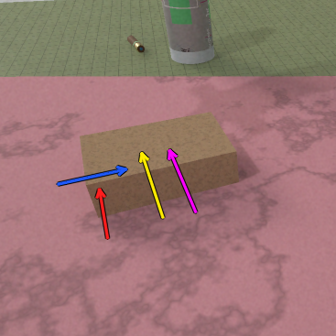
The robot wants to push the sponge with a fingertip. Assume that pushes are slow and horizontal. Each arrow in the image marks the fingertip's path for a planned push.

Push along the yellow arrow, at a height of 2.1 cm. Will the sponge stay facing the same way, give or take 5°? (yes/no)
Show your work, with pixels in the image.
The push goes from (162, 217) to (141, 153).
In the image, it goes mostly up.
The center of mass is at (160, 159). Projected to the push's height, it's at (159, 153).
The push's line passes left of the center of mass.
Pushing up, left of the center of mass, turns it clockwise.
Answer: no
